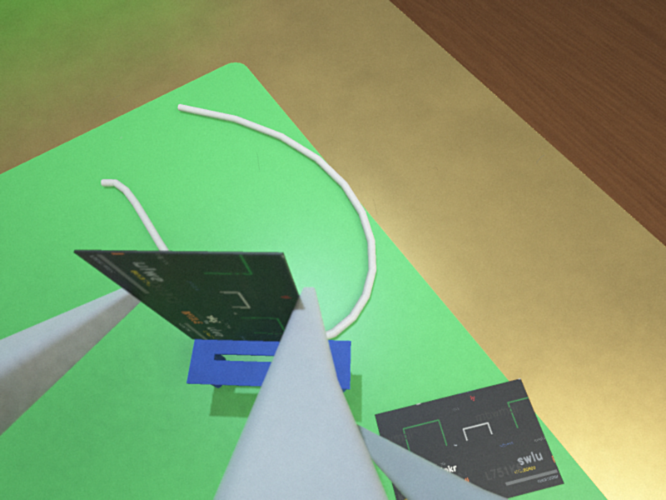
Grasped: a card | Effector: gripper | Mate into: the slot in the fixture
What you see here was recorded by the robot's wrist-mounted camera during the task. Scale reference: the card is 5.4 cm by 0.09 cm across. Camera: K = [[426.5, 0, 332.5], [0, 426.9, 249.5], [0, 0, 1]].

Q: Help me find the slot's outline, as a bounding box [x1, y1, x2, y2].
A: [213, 353, 320, 363]
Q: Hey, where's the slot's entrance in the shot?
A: (266, 358)
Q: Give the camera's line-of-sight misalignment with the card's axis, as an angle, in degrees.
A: 20°
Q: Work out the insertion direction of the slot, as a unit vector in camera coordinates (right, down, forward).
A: [0.06, 0.45, 0.89]
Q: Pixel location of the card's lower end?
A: (253, 340)
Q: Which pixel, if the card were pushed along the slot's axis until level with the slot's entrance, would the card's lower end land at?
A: (272, 361)
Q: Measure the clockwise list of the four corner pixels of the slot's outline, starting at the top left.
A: (214, 353), (320, 356), (319, 363), (213, 360)
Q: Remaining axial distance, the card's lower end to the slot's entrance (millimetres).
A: 44 mm
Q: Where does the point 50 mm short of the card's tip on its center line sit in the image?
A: (219, 300)
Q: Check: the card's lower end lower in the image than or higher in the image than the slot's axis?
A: lower
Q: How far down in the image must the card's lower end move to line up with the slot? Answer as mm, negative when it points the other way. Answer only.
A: -2
